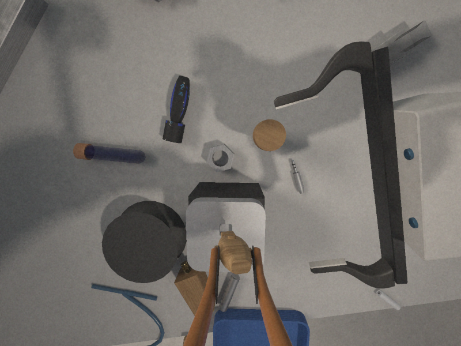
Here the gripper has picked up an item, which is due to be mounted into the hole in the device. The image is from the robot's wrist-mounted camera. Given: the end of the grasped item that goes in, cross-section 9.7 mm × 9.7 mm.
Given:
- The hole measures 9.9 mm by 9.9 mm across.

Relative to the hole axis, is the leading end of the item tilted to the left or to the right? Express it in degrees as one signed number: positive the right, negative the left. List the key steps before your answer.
Leading end at (227, 237)
50 mm back along its center line: (240, 265)
If it were straight, that would be at (222, 282)
The difference has a component of 15.4 px to the right
At about 1.92 px/mm, that's 15.4 / 1.92 = 8.0 mm
Its rear end leans asin(8.0 / 50) = 9° that way, so its leading end points to the left
=> -9
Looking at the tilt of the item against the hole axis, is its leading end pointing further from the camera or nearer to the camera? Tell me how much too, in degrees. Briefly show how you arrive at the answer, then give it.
Leading end at (227, 237)
50 mm back along its center line: (240, 265)
If it were straight, that would be at (222, 282)
The difference has a component of 17.0 px nearer to the camera
At about 1.74 px/mm, that's 17.0 / 1.74 = 9.8 mm
Its rear end leans asin(9.8 / 50) = 11° that way, so its leading end points further from the camera
=> further, 11 degrees
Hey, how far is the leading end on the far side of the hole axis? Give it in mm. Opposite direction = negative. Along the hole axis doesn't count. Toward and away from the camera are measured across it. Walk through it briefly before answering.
Leading end at (227, 237), hole at (225, 230)
Gap along the axis ≈ 13.2 mm
Pushed straight in, it lands at (228, 230)
Its miss has a component of 0.4 px nearer to the camera
Scale that way ≈ 1.17 px/mm
Offset = 0.4 / 1.17 = 0.3 mm
=> -0.3
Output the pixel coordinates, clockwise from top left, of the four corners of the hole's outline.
(219, 224), (232, 224), (231, 236), (219, 235)
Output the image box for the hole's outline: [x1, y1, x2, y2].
[219, 224, 232, 236]
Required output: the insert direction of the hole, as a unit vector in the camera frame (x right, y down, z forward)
[0.03, -0.17, 0.98]
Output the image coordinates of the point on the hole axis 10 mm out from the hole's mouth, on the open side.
(225, 235)
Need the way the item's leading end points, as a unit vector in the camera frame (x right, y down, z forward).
[-0.15, 0.01, 0.99]
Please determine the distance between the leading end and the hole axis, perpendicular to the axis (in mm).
1.9 mm
